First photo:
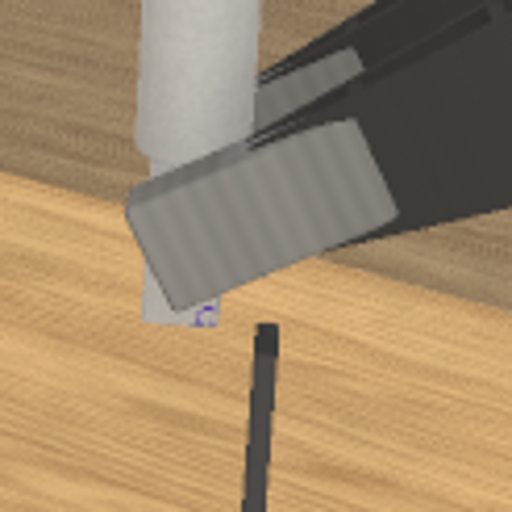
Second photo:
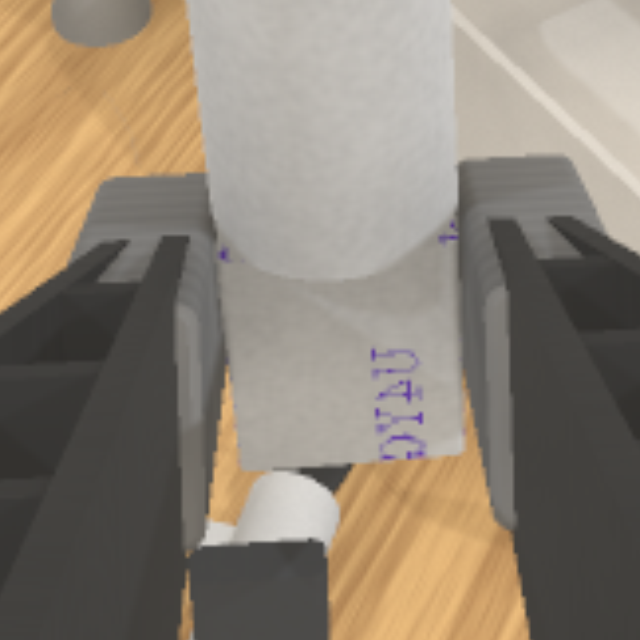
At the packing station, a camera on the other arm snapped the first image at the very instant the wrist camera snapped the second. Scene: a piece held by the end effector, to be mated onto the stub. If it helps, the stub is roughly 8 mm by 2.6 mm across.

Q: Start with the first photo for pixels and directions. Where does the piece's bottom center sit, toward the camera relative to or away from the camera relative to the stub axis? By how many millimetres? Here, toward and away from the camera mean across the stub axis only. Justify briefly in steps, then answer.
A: The first photo: bottom at (183, 298), stub at (266, 338)
The second photo: bottom at (351, 412), stub at (257, 561)
Let g be the gap along the axis, d the offset away from the first photo's camera, and s the offset to the right in the first photo
s ≈ -9.1 mm
In the first photo it looks 3.5 mm out along the axis: 0.91 g + 0.42 d + 0.01 s = 3.5
In the second photo it looks 6.4 mm across the axis (right is positive): 1.0 d - 0.05 s = 6.4
Solving: g = 1.2 mm, d = 5.9 mm
So: Away, 5.9 mm
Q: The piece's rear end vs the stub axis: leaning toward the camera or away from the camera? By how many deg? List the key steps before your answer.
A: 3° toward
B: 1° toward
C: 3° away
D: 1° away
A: If it were straight, the piece would be seen about 66° from end-on
It's seen about 65° from end-on
Its rear end leans 66 - 65 = 1° toward the camera, so its bottom points away from the camera
So: B
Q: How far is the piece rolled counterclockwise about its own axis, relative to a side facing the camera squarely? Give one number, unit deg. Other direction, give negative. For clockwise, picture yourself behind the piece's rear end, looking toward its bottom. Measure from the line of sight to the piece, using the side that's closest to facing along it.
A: -3
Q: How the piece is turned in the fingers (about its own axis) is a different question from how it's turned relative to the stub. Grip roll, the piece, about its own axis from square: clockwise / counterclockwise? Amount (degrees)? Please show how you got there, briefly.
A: Across its bottom, its midline runs from (146, 296) to (221, 301)
Square in the fingers, that would run from (146, 296) to (221, 301)
So it's rolled about 0°
So: 0°
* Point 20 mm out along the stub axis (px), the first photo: (280, 157)
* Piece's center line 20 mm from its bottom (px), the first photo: (194, 122)
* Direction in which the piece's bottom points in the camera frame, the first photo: [-0.07, 0.96, 0.27]
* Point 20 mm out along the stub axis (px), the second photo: (240, 318)
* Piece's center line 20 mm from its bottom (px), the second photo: (333, 173)
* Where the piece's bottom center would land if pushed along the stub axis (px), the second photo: (351, 426)
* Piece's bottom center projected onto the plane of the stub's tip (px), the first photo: (183, 309)
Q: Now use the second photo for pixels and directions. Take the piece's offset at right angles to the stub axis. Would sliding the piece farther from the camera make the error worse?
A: Yes
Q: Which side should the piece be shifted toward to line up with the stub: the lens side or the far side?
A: the lens side
